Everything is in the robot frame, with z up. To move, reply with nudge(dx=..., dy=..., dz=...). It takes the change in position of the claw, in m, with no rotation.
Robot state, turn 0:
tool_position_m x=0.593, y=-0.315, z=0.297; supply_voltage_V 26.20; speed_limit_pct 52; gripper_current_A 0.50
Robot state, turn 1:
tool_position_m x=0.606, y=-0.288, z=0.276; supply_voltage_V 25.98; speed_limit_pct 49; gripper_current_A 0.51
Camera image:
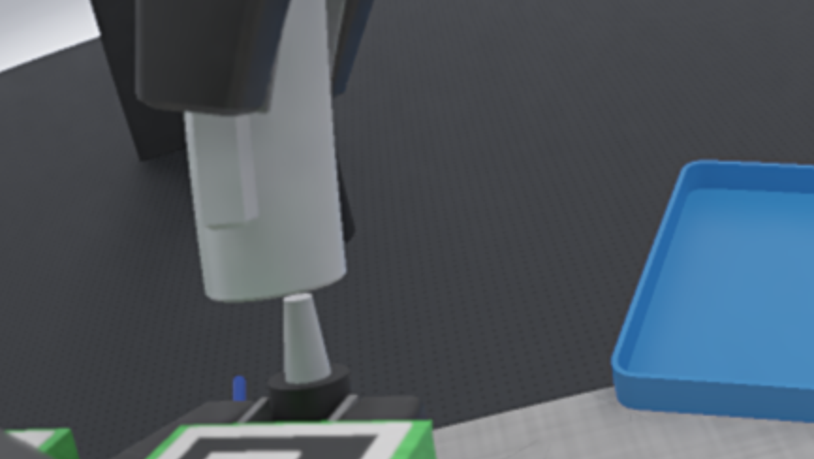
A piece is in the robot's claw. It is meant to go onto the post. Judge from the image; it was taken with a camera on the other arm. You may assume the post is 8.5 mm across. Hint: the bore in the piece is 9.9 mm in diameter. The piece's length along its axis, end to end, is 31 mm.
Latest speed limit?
49%
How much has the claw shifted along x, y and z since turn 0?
x=0.013, y=0.027, z=-0.021
